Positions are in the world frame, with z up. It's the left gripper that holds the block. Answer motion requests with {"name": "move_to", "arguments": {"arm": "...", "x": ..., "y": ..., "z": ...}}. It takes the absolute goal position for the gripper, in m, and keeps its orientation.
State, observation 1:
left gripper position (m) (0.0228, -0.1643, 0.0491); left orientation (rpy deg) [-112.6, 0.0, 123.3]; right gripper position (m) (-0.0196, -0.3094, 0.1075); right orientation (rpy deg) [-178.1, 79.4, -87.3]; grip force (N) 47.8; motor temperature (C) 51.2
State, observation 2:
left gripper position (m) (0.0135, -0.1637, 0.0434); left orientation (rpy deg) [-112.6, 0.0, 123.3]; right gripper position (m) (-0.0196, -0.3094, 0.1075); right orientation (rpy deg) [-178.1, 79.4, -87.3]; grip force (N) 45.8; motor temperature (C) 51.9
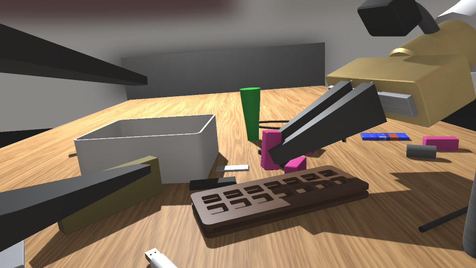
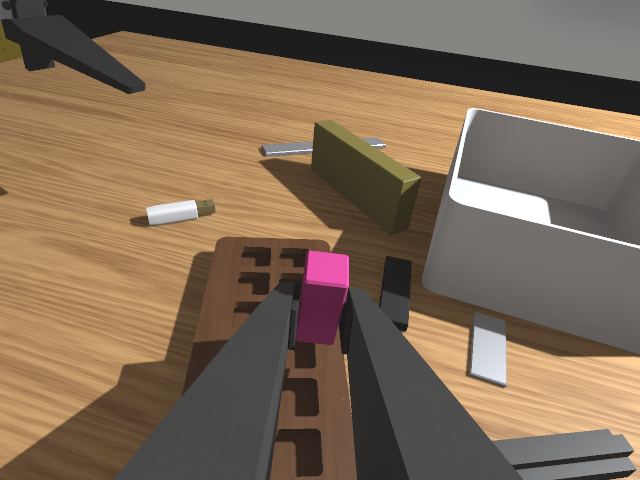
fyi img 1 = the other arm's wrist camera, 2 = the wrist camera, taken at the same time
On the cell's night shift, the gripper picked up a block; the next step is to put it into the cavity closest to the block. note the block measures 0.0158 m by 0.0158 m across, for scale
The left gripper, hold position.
{"name": "move_to", "arguments": {"arm": "left", "x": 0.0135, "y": -0.1637, "z": 0.0434}}
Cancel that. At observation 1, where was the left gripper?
(0.0228, -0.1643, 0.0491)
